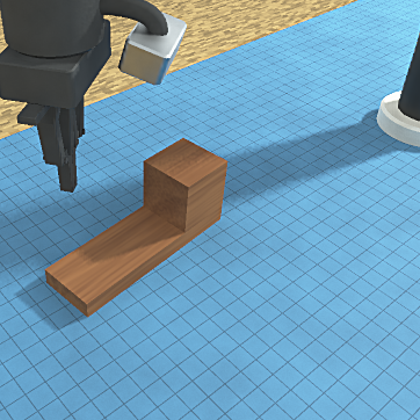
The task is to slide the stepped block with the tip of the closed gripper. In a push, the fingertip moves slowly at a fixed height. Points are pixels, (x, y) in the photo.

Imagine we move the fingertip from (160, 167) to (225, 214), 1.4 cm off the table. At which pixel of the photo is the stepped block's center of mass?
(161, 213)

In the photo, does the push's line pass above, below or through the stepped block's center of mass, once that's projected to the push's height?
Above it

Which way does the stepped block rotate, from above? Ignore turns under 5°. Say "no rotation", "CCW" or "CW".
CW
